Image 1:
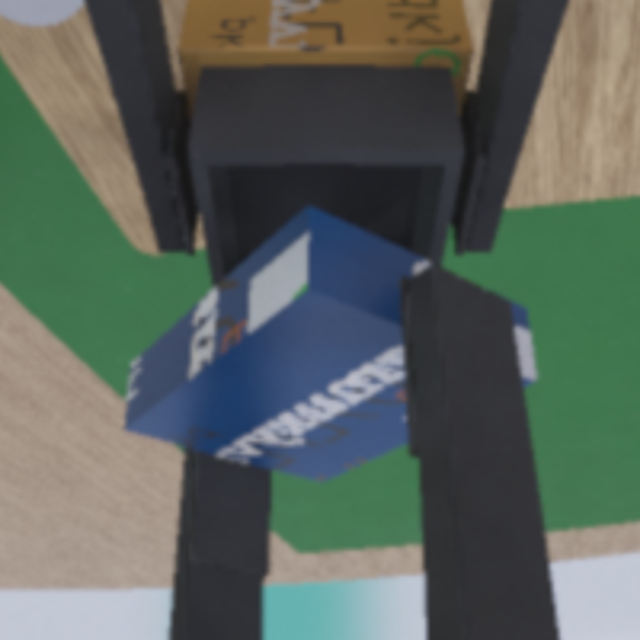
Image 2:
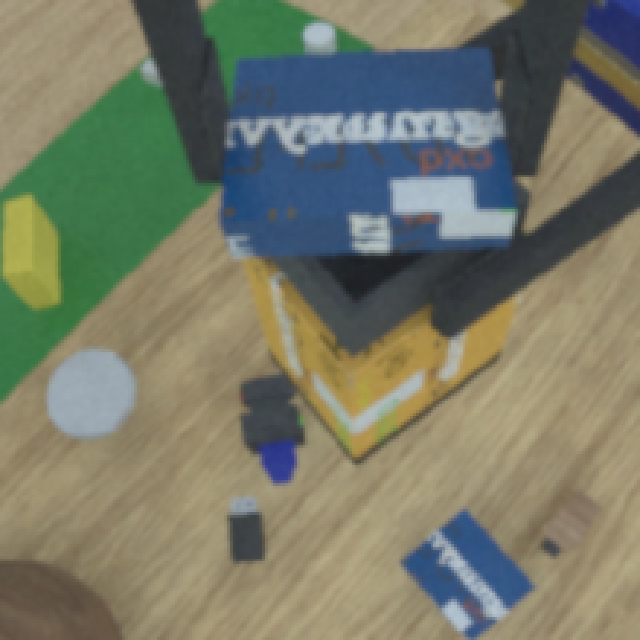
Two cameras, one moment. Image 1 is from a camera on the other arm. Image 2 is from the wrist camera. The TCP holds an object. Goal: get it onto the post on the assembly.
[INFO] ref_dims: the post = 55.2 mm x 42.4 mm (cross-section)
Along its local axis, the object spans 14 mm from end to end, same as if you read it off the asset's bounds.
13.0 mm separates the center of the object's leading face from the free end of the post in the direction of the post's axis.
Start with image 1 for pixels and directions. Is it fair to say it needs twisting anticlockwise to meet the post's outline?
Yes
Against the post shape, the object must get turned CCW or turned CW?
CCW
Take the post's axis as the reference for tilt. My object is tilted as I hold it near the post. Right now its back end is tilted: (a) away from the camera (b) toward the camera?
a
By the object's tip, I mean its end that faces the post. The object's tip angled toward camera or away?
toward
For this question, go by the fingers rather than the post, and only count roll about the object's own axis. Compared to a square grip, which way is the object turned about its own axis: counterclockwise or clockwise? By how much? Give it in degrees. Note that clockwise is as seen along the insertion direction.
0°
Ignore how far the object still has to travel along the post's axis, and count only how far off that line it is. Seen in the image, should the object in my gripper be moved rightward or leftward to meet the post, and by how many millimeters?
Rightward, 1.4 mm
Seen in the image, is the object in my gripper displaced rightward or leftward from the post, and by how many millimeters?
Leftward, 1.4 mm
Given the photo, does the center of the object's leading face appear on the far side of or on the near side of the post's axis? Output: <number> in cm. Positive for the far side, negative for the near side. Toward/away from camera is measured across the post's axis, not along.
0.54
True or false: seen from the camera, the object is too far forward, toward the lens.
False
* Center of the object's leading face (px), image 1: (317, 335)
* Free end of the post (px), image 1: (325, 257)
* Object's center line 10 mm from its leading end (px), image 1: (317, 386)
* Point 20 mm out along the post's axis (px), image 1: (325, 354)
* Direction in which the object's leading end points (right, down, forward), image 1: [0.00, -0.88, 0.47]
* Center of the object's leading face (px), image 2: (367, 166)
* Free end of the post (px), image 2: (389, 193)
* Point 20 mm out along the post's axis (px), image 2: (390, 139)
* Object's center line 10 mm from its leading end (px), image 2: (365, 138)
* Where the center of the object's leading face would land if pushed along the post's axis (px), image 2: (367, 201)
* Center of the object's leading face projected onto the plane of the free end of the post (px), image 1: (317, 275)
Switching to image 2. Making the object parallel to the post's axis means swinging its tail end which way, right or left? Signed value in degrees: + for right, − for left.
2
